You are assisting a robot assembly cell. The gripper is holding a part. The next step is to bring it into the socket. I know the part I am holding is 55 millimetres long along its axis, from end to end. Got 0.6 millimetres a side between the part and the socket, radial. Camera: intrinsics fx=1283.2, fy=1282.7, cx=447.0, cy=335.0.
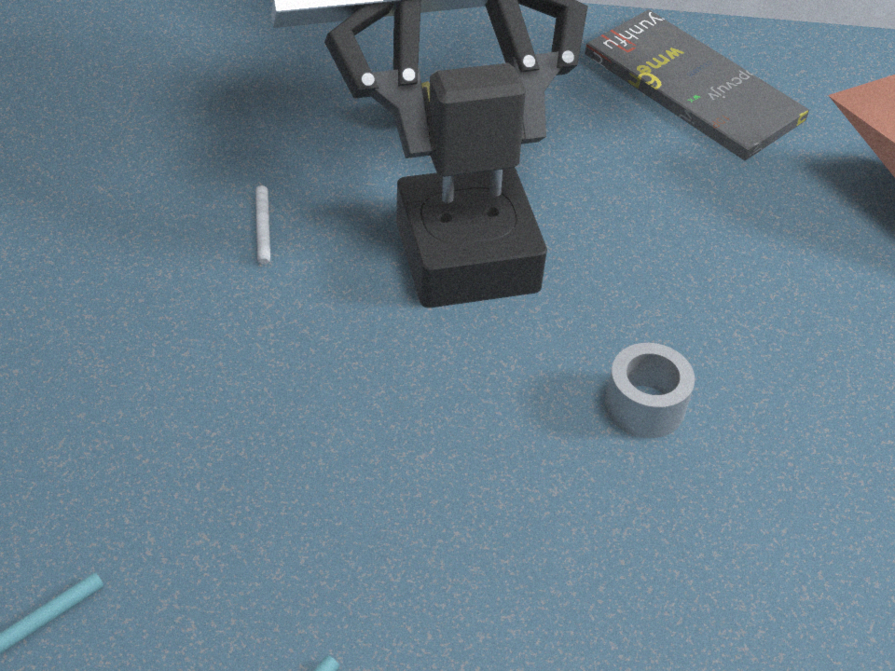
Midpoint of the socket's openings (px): [468, 214]
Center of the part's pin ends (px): [471, 197]
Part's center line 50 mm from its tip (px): [477, 88]
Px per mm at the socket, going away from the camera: 1.8
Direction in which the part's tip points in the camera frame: [-0.03, 0.70, 0.71]
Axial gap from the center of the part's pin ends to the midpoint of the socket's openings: 9 mm
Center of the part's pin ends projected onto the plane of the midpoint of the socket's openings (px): [470, 213]
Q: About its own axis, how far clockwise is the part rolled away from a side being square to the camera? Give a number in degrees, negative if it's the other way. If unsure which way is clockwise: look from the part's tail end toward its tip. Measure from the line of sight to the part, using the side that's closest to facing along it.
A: -16.4
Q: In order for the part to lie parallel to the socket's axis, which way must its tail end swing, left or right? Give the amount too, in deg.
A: Right, 1.2 degrees
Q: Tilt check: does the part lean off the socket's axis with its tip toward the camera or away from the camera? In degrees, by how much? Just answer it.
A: Toward, 3.5 degrees
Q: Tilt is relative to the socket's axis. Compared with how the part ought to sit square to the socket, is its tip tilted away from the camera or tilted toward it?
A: Toward it
